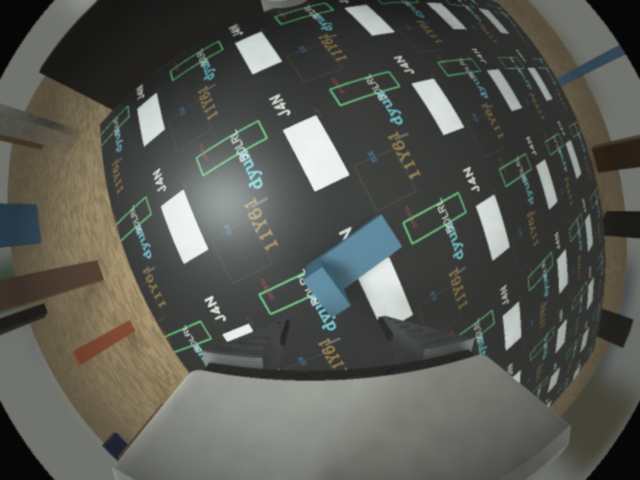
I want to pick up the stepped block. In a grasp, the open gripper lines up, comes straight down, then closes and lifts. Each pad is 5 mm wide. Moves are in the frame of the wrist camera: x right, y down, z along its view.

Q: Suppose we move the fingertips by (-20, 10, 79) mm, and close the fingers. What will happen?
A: A finger hits the stepped block on the way in.

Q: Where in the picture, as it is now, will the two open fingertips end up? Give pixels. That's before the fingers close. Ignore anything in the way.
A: (281, 303) and (339, 303)

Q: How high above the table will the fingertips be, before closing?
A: 37 mm
